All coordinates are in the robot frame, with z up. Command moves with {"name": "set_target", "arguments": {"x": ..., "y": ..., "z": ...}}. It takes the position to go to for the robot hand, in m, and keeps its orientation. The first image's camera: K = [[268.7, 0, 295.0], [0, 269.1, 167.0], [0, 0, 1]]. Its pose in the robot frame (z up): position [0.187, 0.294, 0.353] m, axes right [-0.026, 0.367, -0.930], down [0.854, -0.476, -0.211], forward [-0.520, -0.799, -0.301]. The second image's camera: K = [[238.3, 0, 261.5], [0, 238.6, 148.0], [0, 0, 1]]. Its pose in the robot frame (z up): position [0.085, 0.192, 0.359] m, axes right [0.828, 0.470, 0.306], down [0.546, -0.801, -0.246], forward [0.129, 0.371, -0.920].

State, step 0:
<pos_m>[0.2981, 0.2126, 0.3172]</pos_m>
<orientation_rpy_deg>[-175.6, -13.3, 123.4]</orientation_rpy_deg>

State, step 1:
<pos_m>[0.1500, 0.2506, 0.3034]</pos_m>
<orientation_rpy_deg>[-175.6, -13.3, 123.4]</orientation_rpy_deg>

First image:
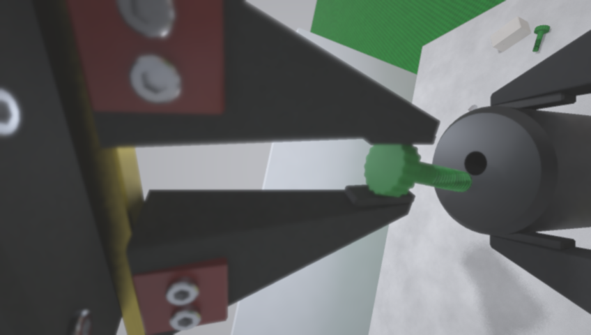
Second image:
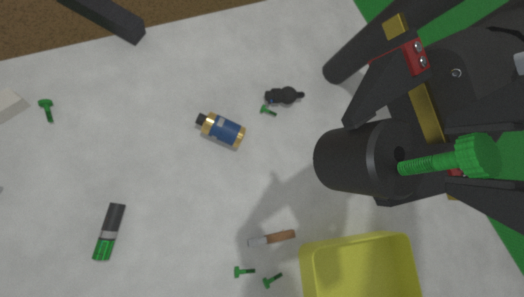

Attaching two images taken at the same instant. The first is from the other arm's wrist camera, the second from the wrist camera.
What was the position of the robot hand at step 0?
[0.2981, 0.2126, 0.3172]
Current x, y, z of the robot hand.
[0.1500, 0.2506, 0.3034]
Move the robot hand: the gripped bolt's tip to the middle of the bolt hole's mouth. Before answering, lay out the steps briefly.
Now at [0.1500, 0.2506, 0.3034]
Move by [-0.0032, 0.0052, 0.0001]
x: 0.1500 - 0.0032 = 0.1468
y: 0.2506 + 0.0052 = 0.2558
z: 0.3034 + 0.0001 = 0.3035
So: {"name": "set_target", "arguments": {"x": 0.1468, "y": 0.2558, "z": 0.3035}}
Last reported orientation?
[-175.6, -13.3, 123.4]
